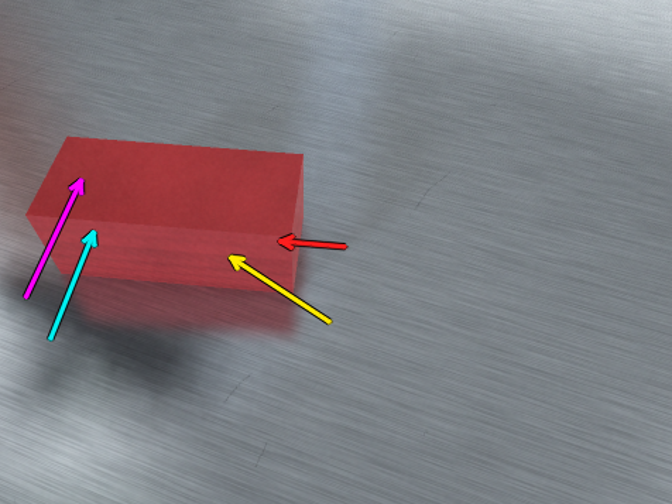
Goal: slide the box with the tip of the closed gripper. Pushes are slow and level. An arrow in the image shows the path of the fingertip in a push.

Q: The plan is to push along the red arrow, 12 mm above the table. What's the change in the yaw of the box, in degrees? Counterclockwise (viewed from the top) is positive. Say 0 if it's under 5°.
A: 0
